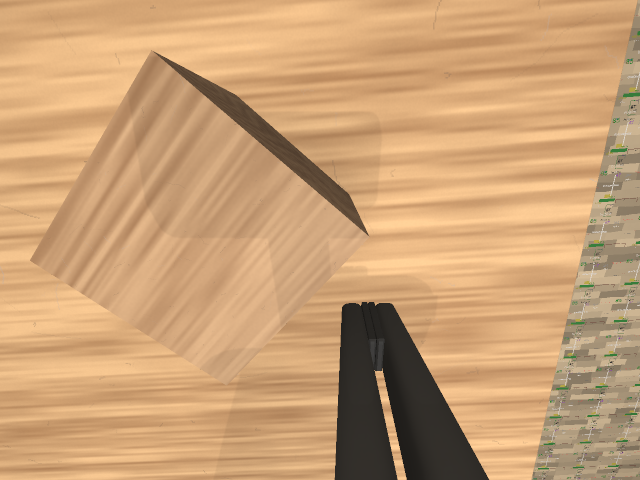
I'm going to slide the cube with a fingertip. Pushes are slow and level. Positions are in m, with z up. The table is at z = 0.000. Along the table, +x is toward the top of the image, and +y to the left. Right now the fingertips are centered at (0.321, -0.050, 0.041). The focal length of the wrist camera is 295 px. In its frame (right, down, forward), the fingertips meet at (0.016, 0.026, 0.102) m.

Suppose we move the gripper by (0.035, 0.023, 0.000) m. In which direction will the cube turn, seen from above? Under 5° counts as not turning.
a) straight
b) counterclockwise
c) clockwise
b

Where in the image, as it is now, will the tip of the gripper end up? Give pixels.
(297, 216)

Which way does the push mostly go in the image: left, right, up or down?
up

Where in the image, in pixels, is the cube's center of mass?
(232, 218)

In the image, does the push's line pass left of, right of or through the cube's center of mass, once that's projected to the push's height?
Right of it

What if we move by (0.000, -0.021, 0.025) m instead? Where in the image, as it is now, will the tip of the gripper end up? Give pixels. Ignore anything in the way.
(459, 369)

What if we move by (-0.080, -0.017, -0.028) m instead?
(384, 417)
